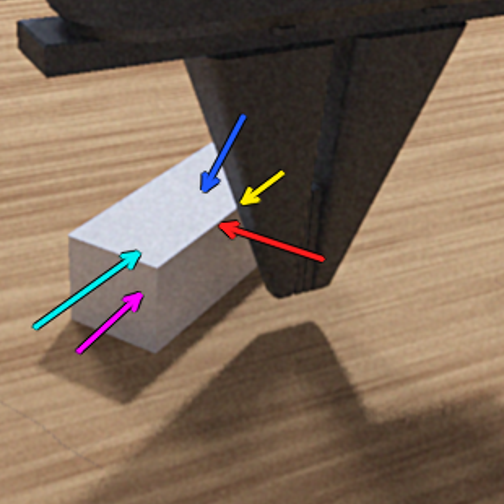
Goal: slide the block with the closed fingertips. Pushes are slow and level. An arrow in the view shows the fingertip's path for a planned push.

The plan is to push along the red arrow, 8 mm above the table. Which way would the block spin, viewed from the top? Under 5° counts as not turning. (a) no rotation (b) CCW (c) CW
b
